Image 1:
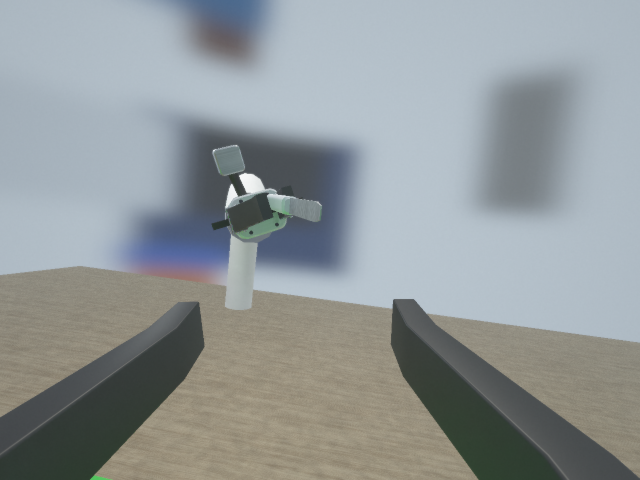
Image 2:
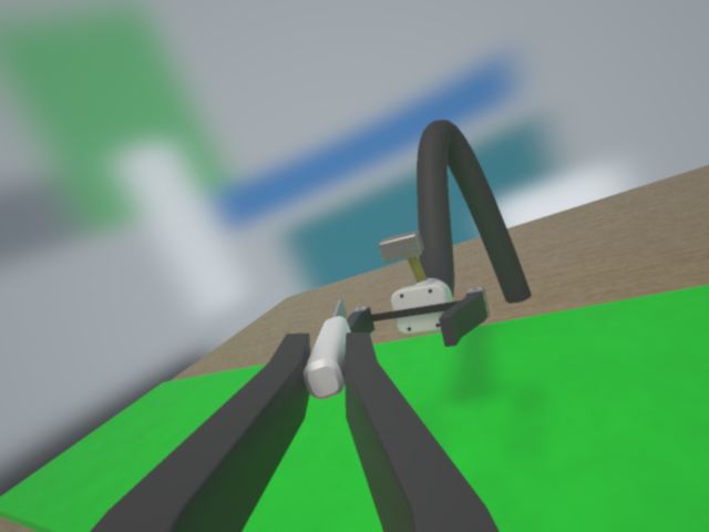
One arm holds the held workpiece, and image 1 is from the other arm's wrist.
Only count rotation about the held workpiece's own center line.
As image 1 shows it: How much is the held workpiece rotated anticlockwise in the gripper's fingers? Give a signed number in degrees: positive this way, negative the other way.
-19

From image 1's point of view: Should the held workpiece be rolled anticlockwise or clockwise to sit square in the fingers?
Anticlockwise

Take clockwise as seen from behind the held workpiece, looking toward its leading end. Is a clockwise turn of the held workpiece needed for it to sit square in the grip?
Yes

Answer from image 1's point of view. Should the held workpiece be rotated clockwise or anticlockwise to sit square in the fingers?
Anticlockwise
